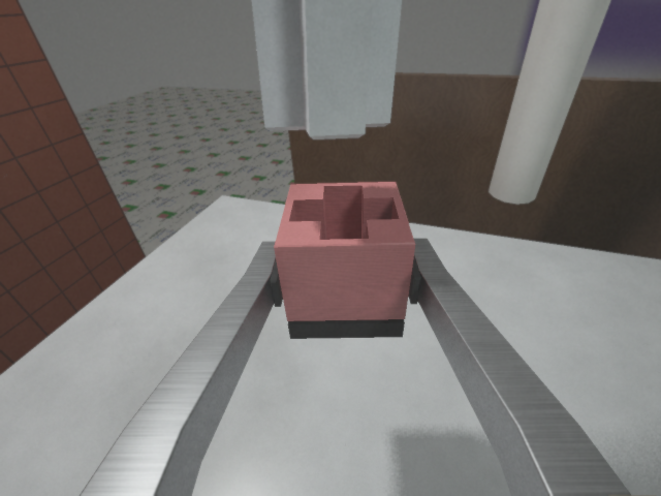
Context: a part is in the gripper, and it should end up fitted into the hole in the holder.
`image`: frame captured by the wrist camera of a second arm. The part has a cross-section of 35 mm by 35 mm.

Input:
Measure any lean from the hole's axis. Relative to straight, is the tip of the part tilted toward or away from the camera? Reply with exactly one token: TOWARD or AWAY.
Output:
TOWARD
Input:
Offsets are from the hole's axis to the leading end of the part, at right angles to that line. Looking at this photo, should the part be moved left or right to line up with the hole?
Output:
It should be moved right.
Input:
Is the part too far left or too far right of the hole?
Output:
left
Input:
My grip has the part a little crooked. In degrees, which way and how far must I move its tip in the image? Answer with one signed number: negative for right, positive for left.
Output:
-2°
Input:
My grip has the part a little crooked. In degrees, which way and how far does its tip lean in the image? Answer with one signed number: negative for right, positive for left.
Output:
2°
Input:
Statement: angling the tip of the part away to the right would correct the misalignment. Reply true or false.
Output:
true
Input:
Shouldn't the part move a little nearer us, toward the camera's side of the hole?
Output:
Yes
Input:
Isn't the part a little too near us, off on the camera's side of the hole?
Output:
No
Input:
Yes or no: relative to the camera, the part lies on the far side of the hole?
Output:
Yes
